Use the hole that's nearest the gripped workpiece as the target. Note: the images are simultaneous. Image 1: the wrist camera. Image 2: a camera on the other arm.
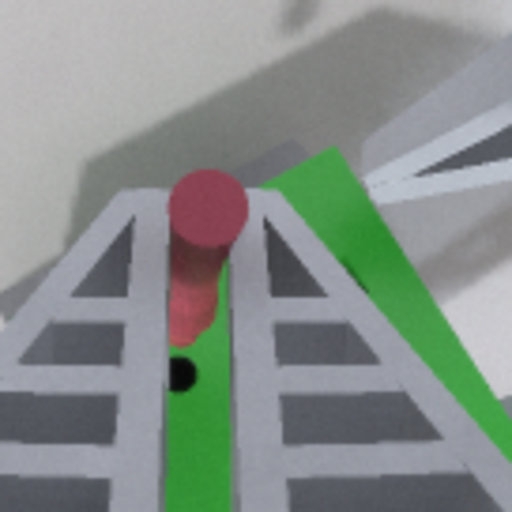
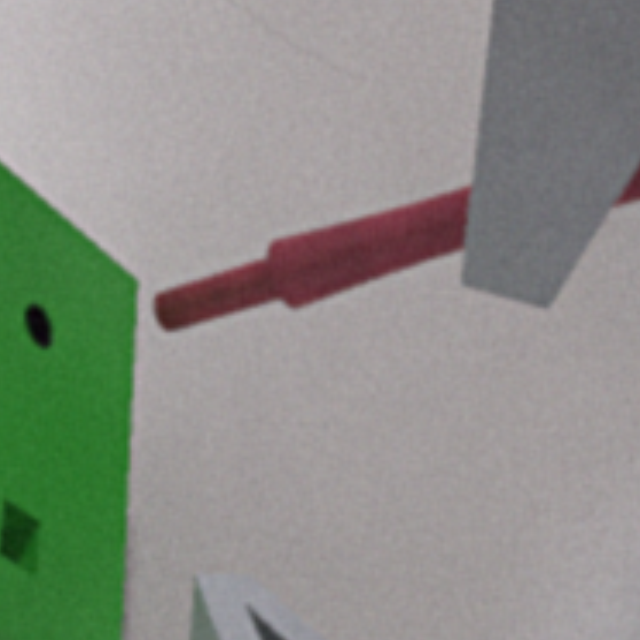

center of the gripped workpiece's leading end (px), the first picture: (180, 331)
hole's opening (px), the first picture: (178, 374)
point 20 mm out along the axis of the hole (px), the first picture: (175, 338)
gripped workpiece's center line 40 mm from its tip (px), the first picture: (205, 221)
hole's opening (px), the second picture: (39, 325)
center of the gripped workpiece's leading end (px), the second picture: (164, 312)
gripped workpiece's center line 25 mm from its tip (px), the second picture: (454, 221)
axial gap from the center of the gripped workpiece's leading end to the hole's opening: 11.6 mm
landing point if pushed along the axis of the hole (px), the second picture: (51, 351)
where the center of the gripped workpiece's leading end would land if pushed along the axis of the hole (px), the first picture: (182, 352)
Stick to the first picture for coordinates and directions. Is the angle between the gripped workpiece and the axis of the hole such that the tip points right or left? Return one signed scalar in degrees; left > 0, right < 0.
3
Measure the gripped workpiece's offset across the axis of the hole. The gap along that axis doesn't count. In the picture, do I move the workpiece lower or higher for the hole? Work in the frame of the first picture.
Move it lower in the picture.
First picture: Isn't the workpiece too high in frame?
Yes
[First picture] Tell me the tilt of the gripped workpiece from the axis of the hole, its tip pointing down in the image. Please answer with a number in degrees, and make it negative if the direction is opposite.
0
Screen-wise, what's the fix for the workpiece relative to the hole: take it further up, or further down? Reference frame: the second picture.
Take it further up on the screen.
